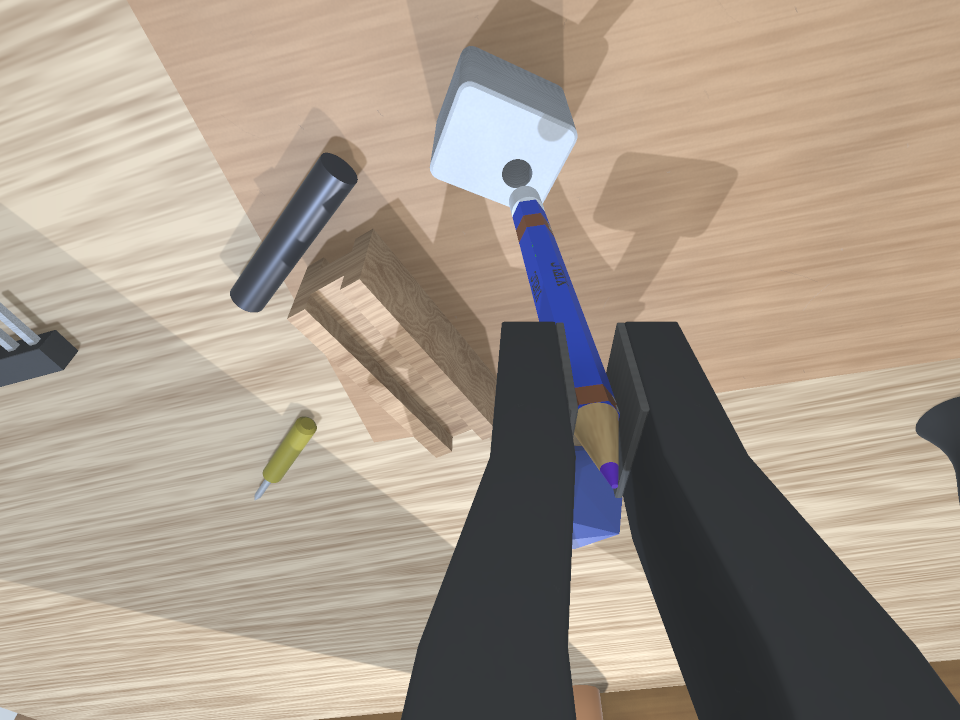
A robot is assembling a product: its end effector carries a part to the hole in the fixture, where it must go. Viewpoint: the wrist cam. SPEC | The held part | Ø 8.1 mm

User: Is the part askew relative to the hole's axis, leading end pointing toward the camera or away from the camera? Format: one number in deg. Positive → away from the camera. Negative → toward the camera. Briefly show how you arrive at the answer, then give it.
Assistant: If it were straight, the part would be seen about 28° from end-on
It's seen about 23° from end-on
Its rear end leans 28 - 23 = 5° toward the camera, so its leading end points away from the camera
So: +5
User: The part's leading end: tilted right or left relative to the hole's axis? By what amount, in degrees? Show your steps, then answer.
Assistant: Leading end at [524, 199]
50 mm back along its center line: [555, 299]
If it were straight, that would be at [538, 321]
The difference has a component of 18.9 px right
At about 5.24 px/mm, that's 18.9 / 5.24 = 3.6 mm
Its rear end leans asin(3.6 / 50) = 4° that way, so its leading end points left
So: Left, 4°
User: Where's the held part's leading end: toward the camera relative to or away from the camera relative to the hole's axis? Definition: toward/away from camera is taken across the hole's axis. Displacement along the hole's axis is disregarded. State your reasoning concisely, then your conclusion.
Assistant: Leading end at [524, 199], hole at [517, 173]
Gap along the axis ≈ 23.0 mm
Pushed straight in, it lands at [519, 162]
Its miss has a component of 11.4 px toward the camera
Scale that way ≈ 3.28 px/mm
Offset = 11.4 / 3.28 = 3.5 mm
So: Toward
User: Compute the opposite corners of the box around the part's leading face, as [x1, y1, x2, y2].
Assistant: [512, 188, 535, 210]
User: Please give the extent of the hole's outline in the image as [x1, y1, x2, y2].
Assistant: [501, 159, 532, 188]
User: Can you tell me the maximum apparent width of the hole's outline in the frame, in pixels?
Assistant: 31 px
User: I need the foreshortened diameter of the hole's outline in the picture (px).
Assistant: 29 px
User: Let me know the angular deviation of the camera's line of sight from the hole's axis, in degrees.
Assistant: 25°
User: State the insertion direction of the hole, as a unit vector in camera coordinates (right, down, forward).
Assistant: [0.00, -0.68, 0.73]
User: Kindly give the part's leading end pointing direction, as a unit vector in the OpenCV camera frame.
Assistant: [-0.06, -0.60, 0.79]
